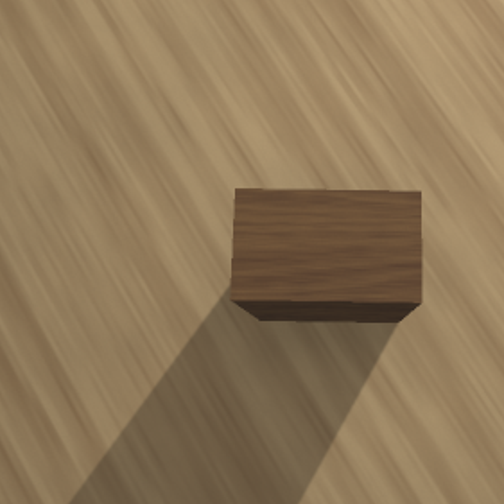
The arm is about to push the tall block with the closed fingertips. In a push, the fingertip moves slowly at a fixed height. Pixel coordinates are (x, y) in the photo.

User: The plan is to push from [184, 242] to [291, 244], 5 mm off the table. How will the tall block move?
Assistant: It slides, and turns clockwise by about 20° (seen from above).

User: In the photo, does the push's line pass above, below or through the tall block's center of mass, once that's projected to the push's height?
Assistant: Above it

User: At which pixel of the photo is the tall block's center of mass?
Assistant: [328, 265]

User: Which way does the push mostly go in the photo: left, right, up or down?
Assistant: right
